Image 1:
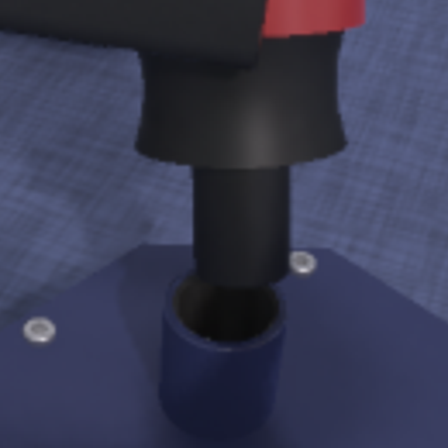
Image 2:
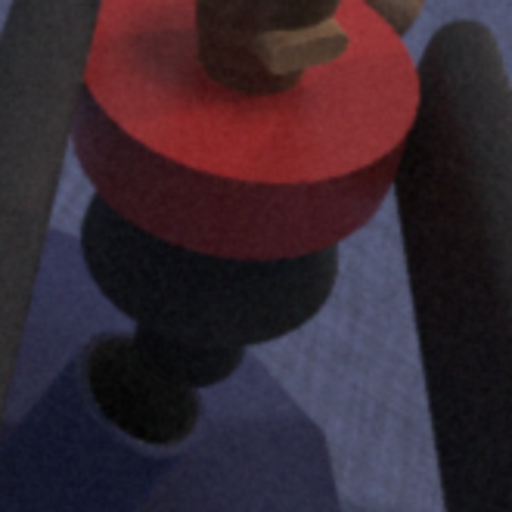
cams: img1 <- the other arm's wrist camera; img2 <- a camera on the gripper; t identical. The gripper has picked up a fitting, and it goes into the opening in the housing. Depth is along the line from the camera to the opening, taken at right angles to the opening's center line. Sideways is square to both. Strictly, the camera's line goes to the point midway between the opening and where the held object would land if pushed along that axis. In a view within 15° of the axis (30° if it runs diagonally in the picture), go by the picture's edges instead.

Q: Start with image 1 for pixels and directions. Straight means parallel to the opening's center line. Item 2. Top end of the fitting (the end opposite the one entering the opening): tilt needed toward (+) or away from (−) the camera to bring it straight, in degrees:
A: 24°
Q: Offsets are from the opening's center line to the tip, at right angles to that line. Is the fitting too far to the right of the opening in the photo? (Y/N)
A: Y
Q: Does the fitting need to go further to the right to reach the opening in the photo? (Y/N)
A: N
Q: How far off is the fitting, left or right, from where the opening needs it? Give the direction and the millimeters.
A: 2 mm right
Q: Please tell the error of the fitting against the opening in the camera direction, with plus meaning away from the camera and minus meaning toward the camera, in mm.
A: -2 mm
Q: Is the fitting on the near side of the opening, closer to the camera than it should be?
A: Yes
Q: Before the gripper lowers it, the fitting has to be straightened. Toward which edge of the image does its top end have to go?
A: Right
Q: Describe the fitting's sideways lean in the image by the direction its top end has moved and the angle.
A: Left, 6°
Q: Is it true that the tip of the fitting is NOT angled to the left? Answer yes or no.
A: yes
